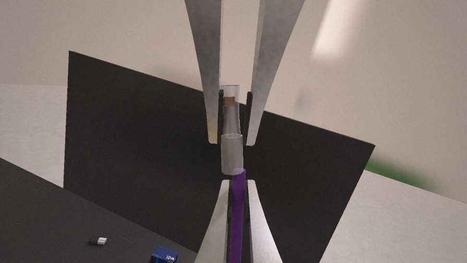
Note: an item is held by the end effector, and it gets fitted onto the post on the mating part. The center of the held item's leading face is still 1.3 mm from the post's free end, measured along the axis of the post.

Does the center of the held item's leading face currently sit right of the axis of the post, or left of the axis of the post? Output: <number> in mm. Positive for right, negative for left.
-4
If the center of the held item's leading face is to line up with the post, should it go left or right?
right
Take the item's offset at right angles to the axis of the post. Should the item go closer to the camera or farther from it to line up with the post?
Farther
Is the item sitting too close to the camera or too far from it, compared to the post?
Too close
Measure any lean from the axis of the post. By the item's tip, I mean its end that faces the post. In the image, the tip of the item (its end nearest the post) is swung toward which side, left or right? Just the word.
right
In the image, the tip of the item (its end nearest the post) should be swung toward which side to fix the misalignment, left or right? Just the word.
left
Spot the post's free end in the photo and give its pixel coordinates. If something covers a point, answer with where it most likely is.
(239, 169)
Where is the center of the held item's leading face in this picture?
(232, 171)
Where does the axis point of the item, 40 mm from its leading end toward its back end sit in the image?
(230, 98)
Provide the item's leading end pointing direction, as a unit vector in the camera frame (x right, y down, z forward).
[0.02, 0.98, 0.19]
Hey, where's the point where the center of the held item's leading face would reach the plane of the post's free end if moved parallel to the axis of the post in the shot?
(232, 173)
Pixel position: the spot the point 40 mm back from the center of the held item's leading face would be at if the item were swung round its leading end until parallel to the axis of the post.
(235, 98)
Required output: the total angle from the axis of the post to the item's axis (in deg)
3.5°
